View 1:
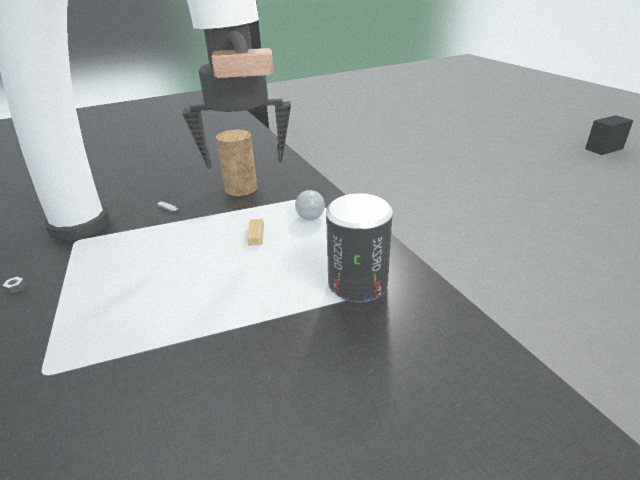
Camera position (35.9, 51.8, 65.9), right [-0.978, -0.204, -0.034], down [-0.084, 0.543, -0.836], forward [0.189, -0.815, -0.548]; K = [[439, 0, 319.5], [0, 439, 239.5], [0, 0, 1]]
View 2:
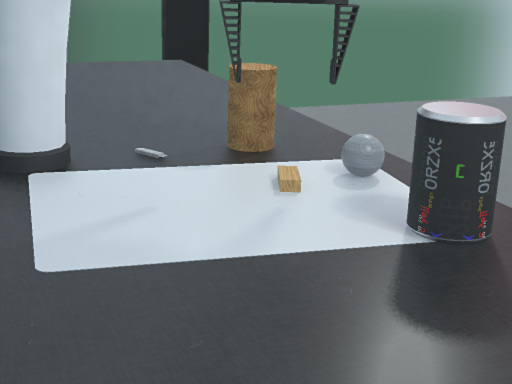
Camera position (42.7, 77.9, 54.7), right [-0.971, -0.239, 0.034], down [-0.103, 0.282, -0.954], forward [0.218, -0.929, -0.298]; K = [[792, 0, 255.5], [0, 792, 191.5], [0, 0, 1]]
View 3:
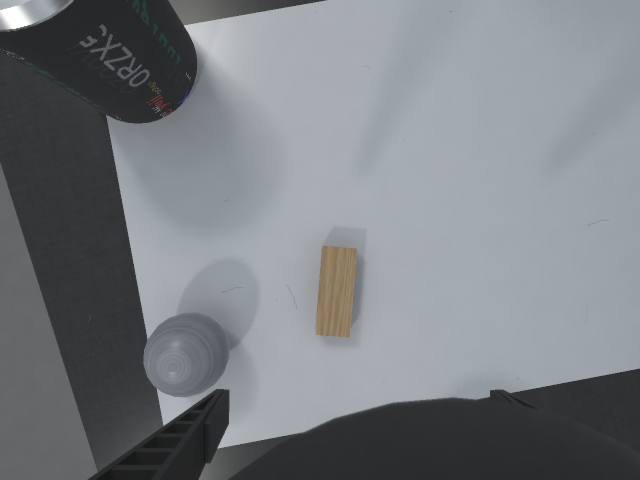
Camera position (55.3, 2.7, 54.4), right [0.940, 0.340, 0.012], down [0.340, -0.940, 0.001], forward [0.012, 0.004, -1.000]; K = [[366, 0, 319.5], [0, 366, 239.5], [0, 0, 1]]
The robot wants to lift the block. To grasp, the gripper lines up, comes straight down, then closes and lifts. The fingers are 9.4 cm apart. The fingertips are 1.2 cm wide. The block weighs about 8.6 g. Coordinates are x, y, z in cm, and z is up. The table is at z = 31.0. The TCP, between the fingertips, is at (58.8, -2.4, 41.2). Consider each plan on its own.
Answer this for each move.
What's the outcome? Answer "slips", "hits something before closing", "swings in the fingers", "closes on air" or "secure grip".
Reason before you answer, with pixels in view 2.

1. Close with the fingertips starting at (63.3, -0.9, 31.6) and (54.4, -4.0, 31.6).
Open fingertips: (237, 171) and (324, 171)
Their height above the table: 0.6 cm
Way in: clear.
The fingers overlap it by 0.7 cm from their tips.
Width at the pads: 2.0 cm
Once gripped, the pads press on it head-on.
Weight: about 8.6 g
Center of mass: (288, 178), 2.6 cm horizontally from the middle of where it's gripped
The pads can hold that.
Answer: secure grip

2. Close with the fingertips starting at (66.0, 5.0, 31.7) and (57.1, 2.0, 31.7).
Open fingertips: (197, 182) and (289, 183)
Their height above the table: 0.7 cm
Way in: a finger hits the block at (290, 176).
Answer: hits something before closing

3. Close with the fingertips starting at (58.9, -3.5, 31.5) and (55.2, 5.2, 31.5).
Open fingertips: (283, 170) and (301, 196)
Their height above the table: 0.5 cm
Way in: clear.
The fingers overlap it by 0.8 cm from their tips.
Width at the pads: 5.4 cm
Once gripped, the pads press on it about 5° from head-on.
Weight: about 8.6 g
Center of mass: (288, 178), 0.3 cm horizontally from the middle of where it's gripped
The pads can hold that.
Answer: secure grip
